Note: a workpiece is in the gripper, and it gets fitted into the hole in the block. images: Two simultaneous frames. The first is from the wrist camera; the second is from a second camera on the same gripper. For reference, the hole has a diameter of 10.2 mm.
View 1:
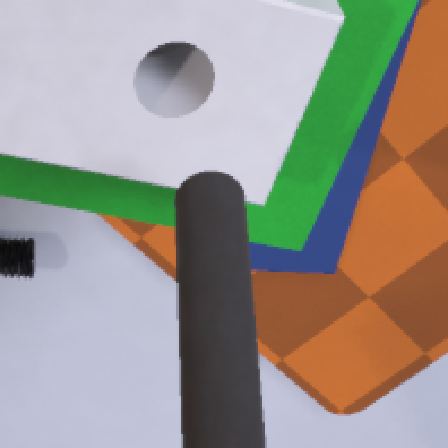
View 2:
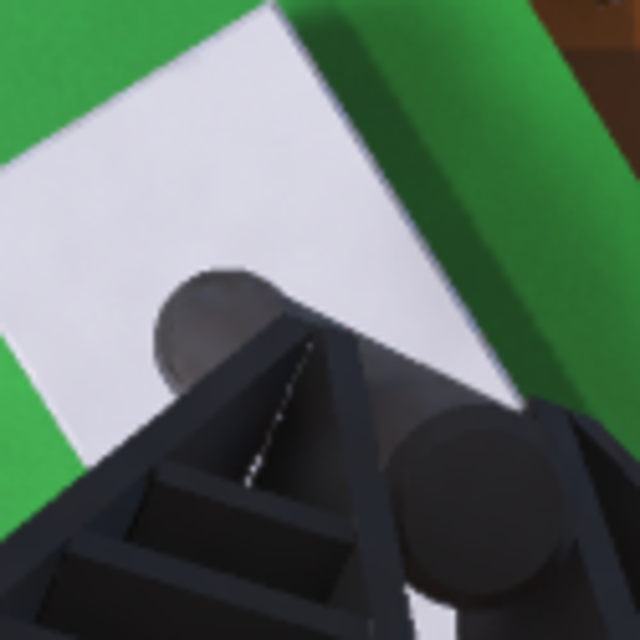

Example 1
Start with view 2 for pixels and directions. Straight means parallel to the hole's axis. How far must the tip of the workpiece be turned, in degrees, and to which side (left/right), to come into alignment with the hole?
8 degrees, right
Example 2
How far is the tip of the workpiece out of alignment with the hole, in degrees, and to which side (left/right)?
8 degrees, left
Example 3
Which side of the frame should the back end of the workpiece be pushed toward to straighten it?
Left
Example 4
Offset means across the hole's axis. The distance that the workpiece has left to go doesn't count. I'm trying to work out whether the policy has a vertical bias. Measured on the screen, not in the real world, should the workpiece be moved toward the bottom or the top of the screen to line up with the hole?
Bottom
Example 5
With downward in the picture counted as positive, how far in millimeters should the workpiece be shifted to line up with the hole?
+0.9 mm
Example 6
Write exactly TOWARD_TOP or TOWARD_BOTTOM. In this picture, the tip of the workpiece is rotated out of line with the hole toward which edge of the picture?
TOWARD_TOP
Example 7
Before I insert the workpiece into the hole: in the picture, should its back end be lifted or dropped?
Lifted
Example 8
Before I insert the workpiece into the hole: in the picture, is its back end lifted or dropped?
Dropped
